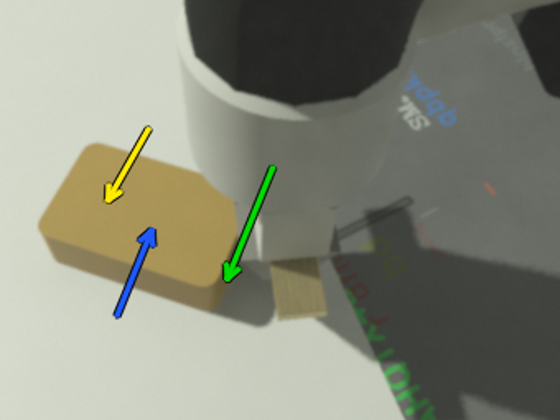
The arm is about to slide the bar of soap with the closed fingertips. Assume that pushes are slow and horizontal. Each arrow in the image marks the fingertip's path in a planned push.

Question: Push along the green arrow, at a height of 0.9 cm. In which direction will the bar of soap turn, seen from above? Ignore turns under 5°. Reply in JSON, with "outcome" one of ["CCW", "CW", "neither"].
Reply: {"outcome": "CW"}
